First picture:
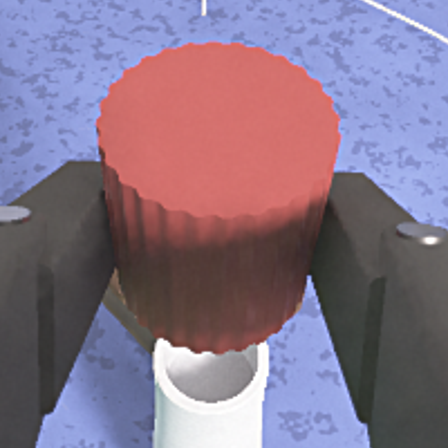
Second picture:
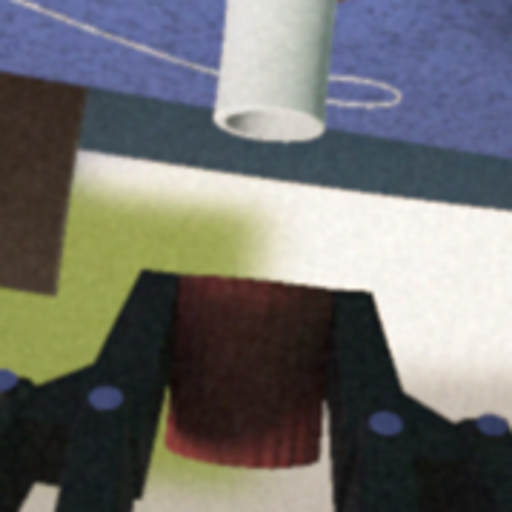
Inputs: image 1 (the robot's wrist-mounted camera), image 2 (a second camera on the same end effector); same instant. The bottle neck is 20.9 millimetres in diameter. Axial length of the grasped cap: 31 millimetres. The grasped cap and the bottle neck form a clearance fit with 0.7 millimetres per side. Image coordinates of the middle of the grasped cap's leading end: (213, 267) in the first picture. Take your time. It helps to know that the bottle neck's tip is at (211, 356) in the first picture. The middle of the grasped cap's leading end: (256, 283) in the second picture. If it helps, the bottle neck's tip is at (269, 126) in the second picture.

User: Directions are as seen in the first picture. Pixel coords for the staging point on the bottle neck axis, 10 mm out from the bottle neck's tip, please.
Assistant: (212, 330)
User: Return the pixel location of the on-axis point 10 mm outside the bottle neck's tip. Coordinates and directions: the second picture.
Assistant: (264, 177)
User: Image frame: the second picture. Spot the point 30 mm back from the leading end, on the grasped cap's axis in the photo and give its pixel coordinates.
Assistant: (242, 446)
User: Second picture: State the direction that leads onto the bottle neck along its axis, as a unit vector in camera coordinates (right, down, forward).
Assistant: [0.08, -0.94, 0.32]
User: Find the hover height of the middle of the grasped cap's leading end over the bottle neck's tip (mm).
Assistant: 29.4 mm
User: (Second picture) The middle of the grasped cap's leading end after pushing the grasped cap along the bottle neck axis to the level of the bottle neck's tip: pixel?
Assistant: (271, 126)
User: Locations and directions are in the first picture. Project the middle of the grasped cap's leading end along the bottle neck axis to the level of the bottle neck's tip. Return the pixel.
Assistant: (209, 355)
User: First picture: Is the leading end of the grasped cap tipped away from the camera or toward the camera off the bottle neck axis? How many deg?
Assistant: 0°
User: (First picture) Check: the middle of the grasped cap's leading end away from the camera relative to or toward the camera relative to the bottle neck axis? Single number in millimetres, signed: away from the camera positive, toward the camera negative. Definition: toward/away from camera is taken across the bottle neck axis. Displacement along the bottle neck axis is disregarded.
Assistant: 0.1
